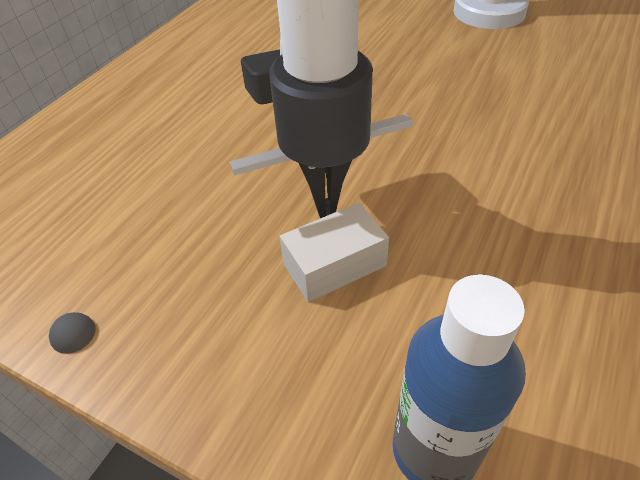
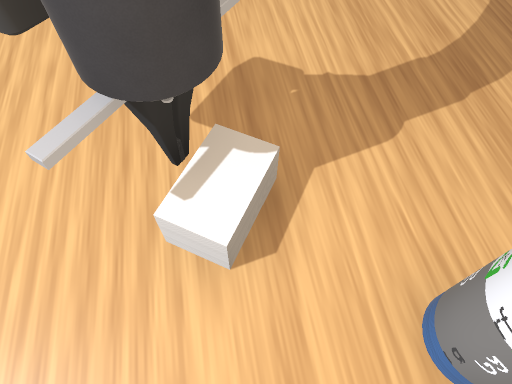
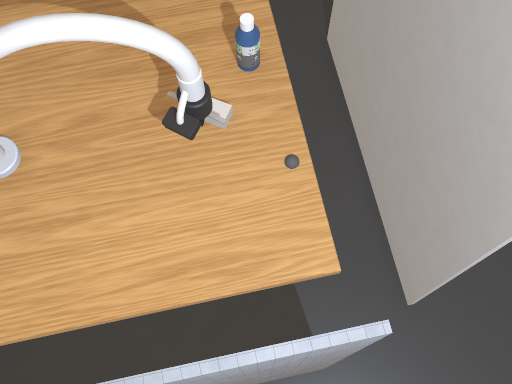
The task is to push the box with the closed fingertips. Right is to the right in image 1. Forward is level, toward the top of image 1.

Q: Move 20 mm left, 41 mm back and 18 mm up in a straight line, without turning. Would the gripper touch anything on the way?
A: Yes.
